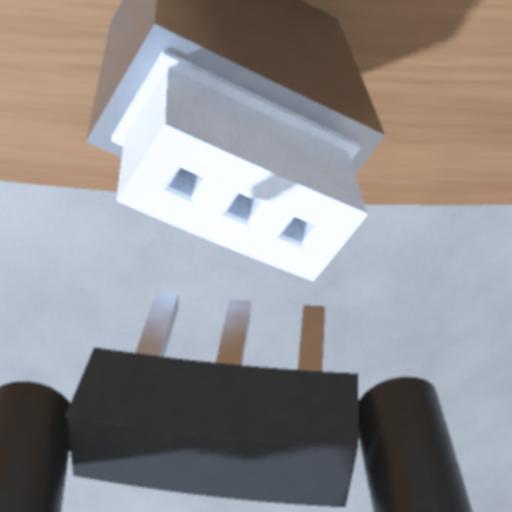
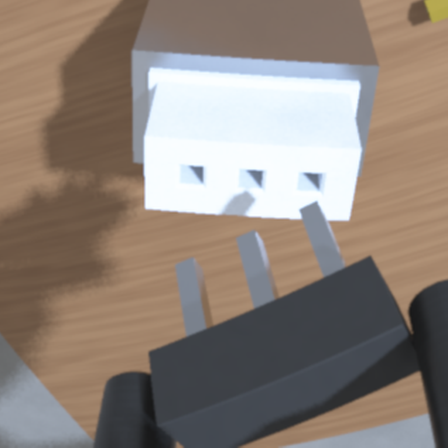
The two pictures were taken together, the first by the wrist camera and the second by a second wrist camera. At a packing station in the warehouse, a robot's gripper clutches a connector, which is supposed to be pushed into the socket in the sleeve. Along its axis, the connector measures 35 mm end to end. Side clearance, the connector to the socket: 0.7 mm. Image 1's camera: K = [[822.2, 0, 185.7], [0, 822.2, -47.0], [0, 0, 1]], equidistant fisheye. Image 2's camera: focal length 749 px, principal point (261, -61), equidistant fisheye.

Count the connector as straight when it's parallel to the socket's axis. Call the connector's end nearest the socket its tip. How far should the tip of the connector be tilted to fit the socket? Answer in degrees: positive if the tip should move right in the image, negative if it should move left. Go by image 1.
-9°
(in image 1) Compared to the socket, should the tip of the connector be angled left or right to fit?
Left.
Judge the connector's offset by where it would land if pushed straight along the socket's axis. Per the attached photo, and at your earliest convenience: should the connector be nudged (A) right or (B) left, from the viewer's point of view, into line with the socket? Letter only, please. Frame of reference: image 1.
A
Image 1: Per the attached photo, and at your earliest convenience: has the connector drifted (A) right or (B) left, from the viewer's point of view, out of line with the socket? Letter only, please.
B
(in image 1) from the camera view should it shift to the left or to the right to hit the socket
to the right
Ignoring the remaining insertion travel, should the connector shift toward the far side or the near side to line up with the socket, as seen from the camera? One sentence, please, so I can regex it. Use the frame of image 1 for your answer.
It should shift toward the near side.
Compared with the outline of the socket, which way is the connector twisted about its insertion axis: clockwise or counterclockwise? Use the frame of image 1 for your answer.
It's twisted counterclockwise.
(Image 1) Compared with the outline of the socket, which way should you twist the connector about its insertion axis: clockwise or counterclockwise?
Twist it clockwise.
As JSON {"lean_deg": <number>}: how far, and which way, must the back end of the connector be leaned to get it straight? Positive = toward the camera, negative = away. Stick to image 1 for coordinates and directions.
{"lean_deg": -7}
